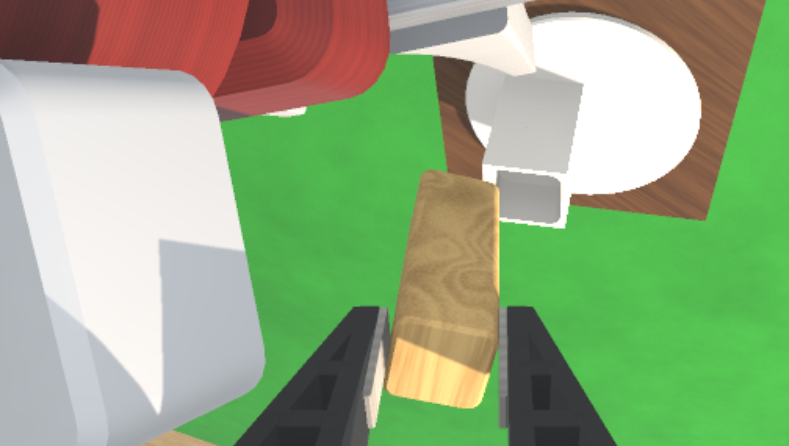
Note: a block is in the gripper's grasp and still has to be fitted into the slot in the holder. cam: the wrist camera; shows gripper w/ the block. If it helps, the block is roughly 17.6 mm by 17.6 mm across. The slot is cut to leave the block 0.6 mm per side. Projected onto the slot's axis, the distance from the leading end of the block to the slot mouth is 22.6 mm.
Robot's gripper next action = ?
Swing the block's back end 6° to the left and 24° further from the camera, pivoting on its tip. Twist it 14° anticlockwise, as seen from its back end. Move the block 15.7 mm to the right and 17.2 mm further from the camera. Then guide it straight in.
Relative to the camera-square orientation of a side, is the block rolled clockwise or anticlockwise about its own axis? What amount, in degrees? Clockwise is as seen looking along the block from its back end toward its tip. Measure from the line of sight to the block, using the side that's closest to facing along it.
8° clockwise
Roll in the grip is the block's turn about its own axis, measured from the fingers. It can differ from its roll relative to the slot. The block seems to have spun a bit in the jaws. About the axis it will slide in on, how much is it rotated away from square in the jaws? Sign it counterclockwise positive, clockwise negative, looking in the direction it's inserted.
-14°
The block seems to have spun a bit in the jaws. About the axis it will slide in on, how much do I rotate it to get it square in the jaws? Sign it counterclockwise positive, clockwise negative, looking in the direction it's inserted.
14°
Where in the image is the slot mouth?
(524, 197)
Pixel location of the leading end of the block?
(454, 208)
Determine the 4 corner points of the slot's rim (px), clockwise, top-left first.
(487, 168), (561, 177), (559, 225), (490, 216)
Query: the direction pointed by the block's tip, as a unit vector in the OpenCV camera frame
[0.00, -0.58, 0.81]
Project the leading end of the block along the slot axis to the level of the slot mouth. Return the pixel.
(474, 136)
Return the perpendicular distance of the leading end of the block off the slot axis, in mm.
23.3
